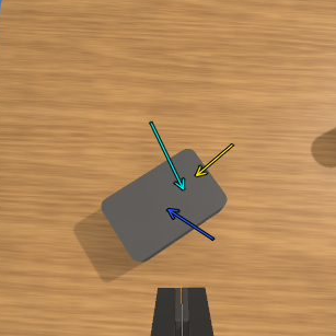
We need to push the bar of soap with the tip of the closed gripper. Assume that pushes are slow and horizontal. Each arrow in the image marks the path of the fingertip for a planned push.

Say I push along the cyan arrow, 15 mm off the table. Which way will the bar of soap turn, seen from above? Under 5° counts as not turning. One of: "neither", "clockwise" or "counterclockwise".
clockwise
